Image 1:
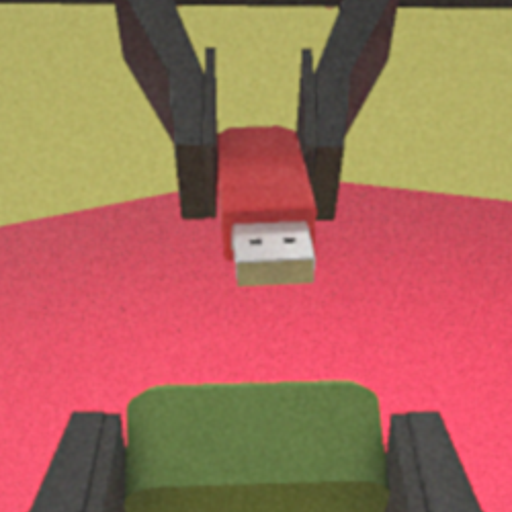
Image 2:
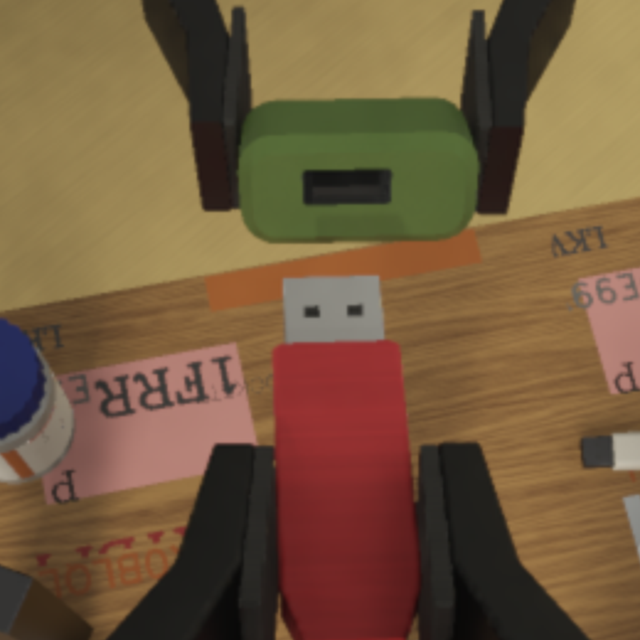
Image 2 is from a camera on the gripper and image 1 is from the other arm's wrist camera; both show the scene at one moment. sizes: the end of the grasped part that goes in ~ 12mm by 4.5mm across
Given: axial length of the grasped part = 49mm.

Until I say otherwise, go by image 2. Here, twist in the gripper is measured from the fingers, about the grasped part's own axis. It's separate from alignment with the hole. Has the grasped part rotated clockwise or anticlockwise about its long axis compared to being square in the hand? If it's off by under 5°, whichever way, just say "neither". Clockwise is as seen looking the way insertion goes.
neither
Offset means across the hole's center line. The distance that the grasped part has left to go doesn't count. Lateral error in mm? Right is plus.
-3.1 mm
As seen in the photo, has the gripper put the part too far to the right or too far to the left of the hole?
It has put it too far to the left.
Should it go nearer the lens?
Yes
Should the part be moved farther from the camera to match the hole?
No
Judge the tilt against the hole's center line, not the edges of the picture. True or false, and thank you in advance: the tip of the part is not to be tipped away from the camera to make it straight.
False
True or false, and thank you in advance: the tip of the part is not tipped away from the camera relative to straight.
True
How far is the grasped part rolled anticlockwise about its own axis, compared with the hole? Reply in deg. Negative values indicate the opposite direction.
-1
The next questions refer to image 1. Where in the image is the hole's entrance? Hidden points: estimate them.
(264, 401)
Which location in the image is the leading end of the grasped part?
(275, 272)
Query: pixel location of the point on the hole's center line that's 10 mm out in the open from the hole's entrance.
(261, 341)
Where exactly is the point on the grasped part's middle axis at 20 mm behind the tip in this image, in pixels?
(265, 212)
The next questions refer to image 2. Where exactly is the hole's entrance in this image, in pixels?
(347, 187)
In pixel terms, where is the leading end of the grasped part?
(330, 287)
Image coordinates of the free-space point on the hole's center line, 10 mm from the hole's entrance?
(349, 217)
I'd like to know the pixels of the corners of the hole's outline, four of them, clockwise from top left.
(301, 170), (392, 168), (391, 203), (302, 205)
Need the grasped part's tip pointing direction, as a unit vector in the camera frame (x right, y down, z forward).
[-0.05, -0.88, 0.48]
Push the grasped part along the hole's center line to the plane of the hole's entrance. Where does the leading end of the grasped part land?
(326, 206)
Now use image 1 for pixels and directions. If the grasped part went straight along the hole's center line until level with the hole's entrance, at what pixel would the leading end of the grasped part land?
(284, 411)
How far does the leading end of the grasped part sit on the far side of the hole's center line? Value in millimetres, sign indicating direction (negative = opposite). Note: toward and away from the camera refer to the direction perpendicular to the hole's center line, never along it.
3.0
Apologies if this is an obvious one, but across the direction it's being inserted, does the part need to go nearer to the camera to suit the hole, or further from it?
nearer
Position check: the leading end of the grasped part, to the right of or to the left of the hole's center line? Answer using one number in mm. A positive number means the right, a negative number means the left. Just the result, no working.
2.7
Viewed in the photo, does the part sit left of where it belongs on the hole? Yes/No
No
